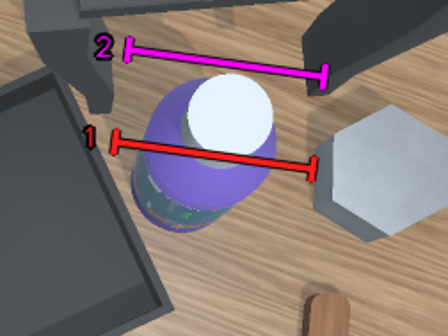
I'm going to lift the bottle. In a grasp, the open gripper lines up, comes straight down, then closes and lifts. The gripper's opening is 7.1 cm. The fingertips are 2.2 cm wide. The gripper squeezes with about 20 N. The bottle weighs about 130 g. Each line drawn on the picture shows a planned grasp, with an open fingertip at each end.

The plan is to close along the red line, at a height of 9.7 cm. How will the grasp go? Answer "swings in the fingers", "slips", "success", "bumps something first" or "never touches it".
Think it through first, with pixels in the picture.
Open fingertips: [115, 141] and [312, 169]
Way in: clear.
The fingers overlap it by 2.4 cm from their tips.
Width at the pads: 3.3 cm
Once gripped, the pads press on it about 30° from head-on.
Weight: about 130 g
Center of mass: [198, 159], 0.6 cm horizontally from the middle of where it's gripped
The pads can hold that.
Answer: success
